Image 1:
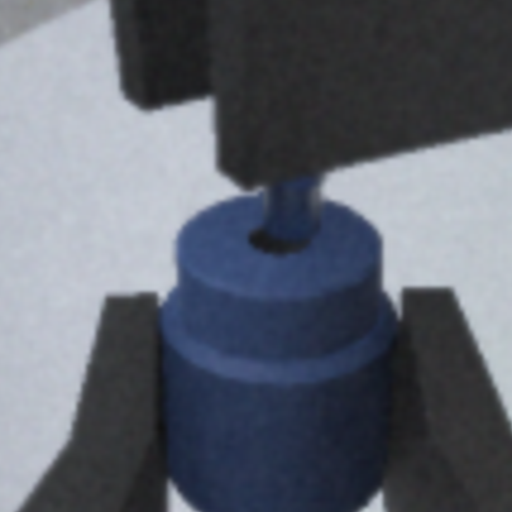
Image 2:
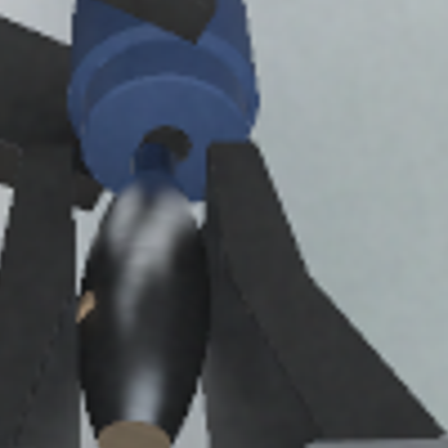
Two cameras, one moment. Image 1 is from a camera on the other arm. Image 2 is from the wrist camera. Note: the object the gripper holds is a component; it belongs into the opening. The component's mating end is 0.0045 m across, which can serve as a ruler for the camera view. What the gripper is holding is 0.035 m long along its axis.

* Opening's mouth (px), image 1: (279, 238)
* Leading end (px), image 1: (291, 226)
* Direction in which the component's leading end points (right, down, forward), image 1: [0.02, 0.66, 0.75]
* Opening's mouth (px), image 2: (165, 146)
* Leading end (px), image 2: (154, 160)
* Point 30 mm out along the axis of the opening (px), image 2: (174, 375)
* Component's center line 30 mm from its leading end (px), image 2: (137, 394)
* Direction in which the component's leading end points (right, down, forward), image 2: [0.11, -0.76, 0.65]
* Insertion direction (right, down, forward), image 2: [0.04, -0.76, 0.65]
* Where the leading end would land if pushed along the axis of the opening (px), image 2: (154, 150)
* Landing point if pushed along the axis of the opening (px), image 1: (291, 243)
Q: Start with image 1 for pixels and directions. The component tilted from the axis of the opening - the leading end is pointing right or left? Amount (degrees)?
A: Left, 2 deg
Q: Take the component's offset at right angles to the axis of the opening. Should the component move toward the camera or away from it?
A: away
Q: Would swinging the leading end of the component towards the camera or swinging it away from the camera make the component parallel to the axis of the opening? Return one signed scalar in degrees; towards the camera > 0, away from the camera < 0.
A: 3
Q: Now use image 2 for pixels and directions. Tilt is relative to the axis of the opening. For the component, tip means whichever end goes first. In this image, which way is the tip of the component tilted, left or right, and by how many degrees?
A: Right, 4 degrees
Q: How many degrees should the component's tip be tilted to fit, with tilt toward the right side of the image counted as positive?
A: -4°
